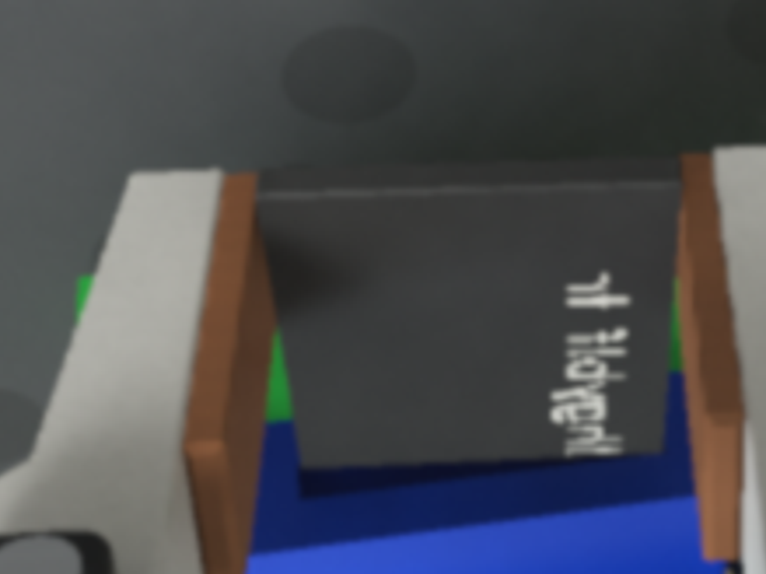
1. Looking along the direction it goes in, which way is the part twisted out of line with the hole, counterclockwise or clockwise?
It's twisted 5.6° clockwise out of line.
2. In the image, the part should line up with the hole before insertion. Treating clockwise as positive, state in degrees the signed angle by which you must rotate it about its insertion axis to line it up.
-5.6°
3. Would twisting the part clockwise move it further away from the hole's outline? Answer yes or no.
Yes
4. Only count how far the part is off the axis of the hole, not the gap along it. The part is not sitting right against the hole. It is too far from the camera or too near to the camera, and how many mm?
Too near to the camera, by 1.1 mm.
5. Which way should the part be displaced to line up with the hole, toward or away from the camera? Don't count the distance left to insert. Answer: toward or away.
away
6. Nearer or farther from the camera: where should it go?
farther
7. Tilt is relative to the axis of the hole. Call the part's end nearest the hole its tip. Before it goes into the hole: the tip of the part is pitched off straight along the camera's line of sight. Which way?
Away from the lens
